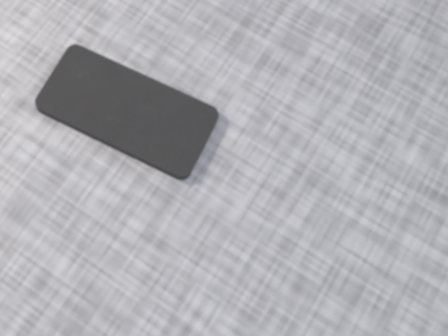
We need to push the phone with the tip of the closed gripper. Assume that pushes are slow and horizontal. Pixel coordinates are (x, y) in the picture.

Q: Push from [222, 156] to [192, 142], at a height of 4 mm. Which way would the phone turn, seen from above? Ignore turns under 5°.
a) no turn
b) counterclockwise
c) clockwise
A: a
